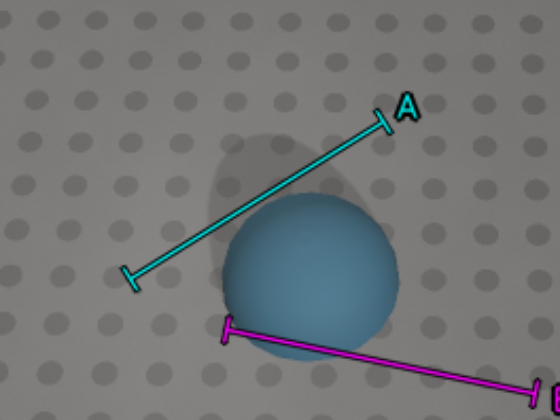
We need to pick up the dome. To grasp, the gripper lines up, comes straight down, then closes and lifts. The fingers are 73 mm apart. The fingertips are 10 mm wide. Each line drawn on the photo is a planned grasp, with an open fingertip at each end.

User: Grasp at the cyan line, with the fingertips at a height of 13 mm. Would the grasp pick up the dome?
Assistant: No.
